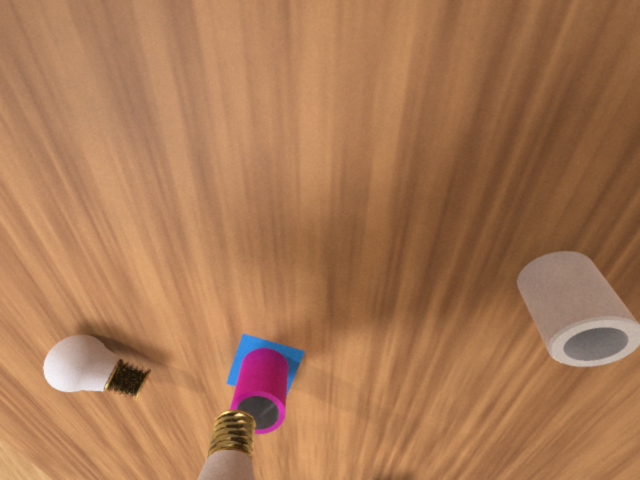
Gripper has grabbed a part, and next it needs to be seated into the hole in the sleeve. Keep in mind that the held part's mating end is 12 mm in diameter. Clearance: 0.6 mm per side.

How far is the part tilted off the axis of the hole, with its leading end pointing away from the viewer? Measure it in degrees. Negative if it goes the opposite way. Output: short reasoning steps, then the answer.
If it were straight, the part would be seen about 47° from end-on
It's seen about 55° from end-on
Its tail end leans 55 - 47 = 8° away from the viewer, so its leading end points toward the viewer
Answer: -8
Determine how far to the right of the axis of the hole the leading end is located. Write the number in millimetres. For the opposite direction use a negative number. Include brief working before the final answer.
Leading end at (235,421), hole at (257,413)
Gap along the axis ≈ 5.2 mm
Pushed straight in, it lands at (238,407)
Its miss has a component of 19.9 px to the left
Scale that way ≈ 3.29 px/mm
Offset = 19.9 / 3.29 = 6.0 mm
Answer: -6.0
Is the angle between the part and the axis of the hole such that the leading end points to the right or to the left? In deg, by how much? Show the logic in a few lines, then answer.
Leading end at (235,421)
10 mm back along its center line: (230,456)
If it were straight, that would be at (228,452)
The difference has a component of 2.7 px to the right
At about 3.8 px/mm, that's 2.7 / 3.8 = 0.7 mm
Its tail end leans asin(0.7 / 10) = 4° that way, so its leading end points to the left
Answer: 4° left
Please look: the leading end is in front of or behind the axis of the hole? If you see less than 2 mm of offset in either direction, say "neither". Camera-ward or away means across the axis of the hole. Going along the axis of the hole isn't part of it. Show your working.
Leading end at (235,421), hole at (257,413)
Gap along the axis ≈ 5.2 mm
Pushed straight in, it lands at (238,407)
Its miss has a component of 2.5 px toward the viewer
Scale that way ≈ 2.58 px/mm
Offset = 2.5 / 2.58 = 1.0 mm
Answer: neither
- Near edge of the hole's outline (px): (261,396)
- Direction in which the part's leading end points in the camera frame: [-0.05, -0.45, 0.89]
